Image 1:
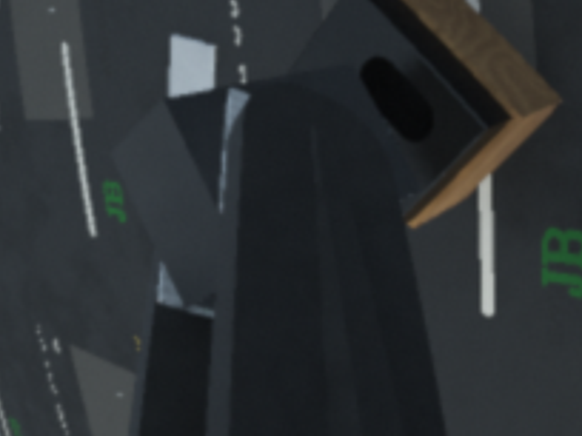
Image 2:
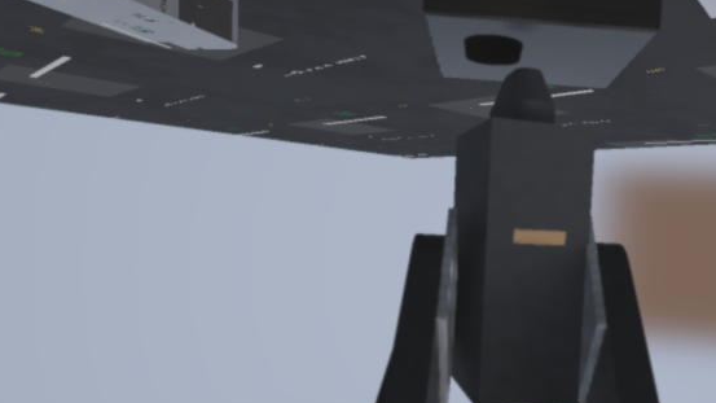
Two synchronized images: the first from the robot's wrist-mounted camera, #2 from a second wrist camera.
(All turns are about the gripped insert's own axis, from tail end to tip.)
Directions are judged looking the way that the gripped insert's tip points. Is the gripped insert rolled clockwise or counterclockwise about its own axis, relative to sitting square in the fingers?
Clockwise

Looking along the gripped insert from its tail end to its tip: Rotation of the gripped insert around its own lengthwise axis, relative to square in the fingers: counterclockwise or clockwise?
Clockwise
